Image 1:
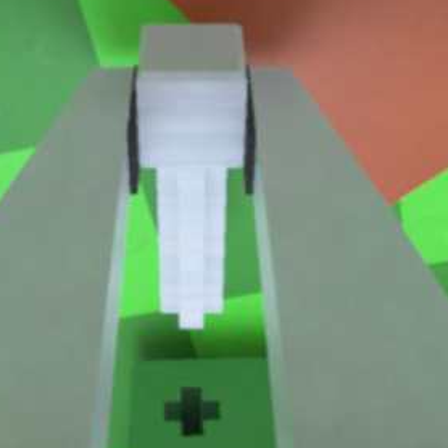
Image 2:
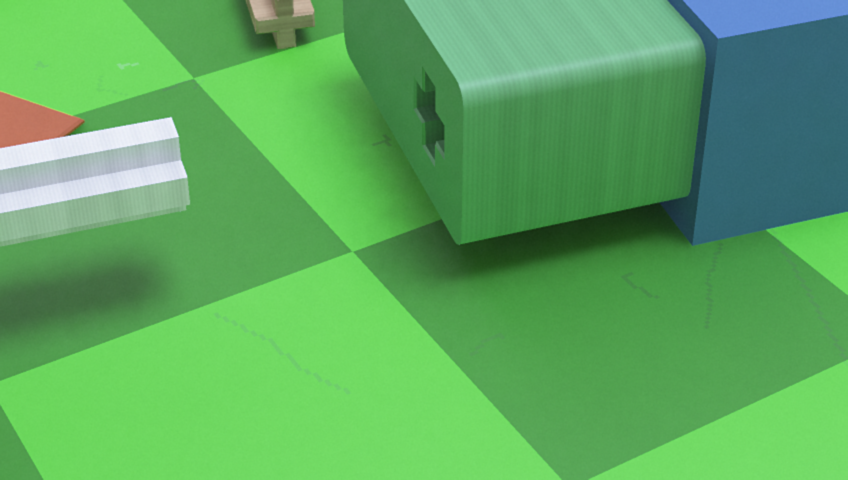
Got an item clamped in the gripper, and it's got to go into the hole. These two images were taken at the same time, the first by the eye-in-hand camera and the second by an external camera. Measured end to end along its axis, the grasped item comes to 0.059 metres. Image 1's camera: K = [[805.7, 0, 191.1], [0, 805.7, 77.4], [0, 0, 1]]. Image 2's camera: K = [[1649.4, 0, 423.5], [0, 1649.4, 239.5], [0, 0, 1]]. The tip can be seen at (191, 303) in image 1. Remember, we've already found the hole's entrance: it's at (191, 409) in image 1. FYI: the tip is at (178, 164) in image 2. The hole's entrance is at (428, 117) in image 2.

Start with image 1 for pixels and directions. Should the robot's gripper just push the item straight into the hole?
Yes. It's lined up and straight, so slide it straight in.
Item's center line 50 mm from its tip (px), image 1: (191, 92)
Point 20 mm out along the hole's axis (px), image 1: (191, 350)
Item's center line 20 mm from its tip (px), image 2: (22, 193)
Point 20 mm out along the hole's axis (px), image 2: (283, 144)
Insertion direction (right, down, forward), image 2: [0.95, -0.20, 0.25]
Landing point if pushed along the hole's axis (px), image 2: (428, 116)
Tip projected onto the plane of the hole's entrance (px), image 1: (191, 410)
